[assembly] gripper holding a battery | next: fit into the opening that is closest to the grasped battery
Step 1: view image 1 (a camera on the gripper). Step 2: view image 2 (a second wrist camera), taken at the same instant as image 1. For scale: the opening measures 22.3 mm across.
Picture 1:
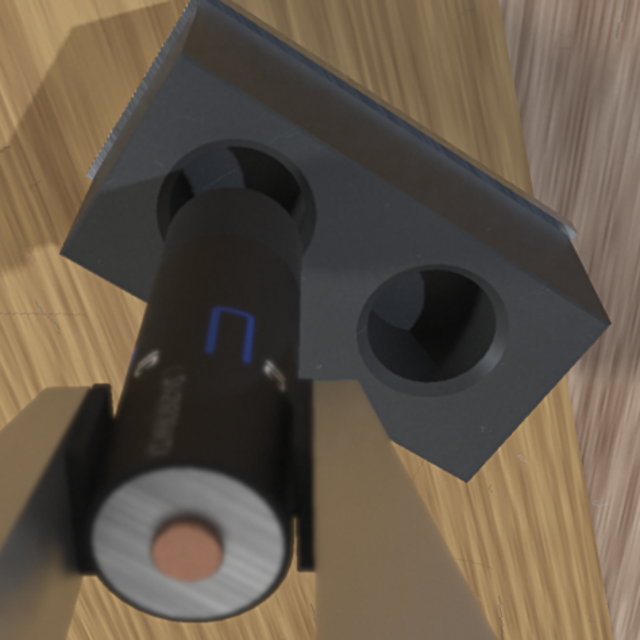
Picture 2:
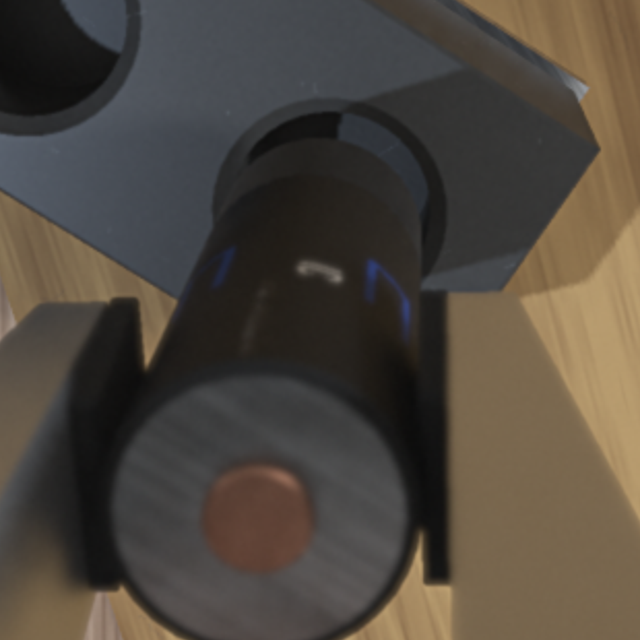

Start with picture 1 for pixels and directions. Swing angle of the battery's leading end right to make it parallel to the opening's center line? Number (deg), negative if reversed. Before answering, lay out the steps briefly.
Leading end at (233, 249)
50 mm back along its center line: (205, 432)
If it were straight, that would be at (208, 432)
The difference has a component of 3.1 px left
At about 8.72 px/mm, that's 3.1 / 8.72 = 0.4 mm
Its rear end leans asin(0.4 / 50) = 0° that way
Answer: 0
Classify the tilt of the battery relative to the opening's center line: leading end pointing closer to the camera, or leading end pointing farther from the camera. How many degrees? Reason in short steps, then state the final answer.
Leading end at (233, 249)
50 mm back along its center line: (205, 432)
If it were straight, that would be at (208, 432)
The difference has a component of 0.4 px farther from the camera
At about 7.21 px/mm, that's 0.4 / 7.21 = 0.1 mm
Its rear end leans asin(0.1 / 50) = 0° that way
Answer: 0°
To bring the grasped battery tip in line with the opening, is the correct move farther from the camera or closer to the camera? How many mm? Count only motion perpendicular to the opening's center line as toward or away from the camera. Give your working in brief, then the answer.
Picture 1: leading end at (233, 249), opening at (236, 215)
Picture 2: leading end at (320, 236), opening at (329, 213)
Let g be the gap along the axis, d the offset away from picture 1's camera, and s the offset to the right in picture 1
s ≈ 0.3 mm
In picture 1 it looks 5.2 mm out along the axis: 0.4 g + 0.92 d = 5.2
In picture 2 it looks 2.5 mm out along the axis: 0.25 g - 0.96 d + 0.08 s = 2.5
Solving: g = 11.8 mm, d = 0.5 mm
Answer: 0.5 mm closer
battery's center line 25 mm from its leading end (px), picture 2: (304, 307)
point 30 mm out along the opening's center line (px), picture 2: (310, 291)
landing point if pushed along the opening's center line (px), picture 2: (327, 208)
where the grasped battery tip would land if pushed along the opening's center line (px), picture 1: (237, 219)
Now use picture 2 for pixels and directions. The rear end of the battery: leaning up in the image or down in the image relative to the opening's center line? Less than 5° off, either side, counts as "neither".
neither
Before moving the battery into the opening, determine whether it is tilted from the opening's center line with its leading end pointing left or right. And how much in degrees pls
0°
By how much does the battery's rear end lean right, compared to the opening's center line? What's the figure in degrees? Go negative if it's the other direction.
0
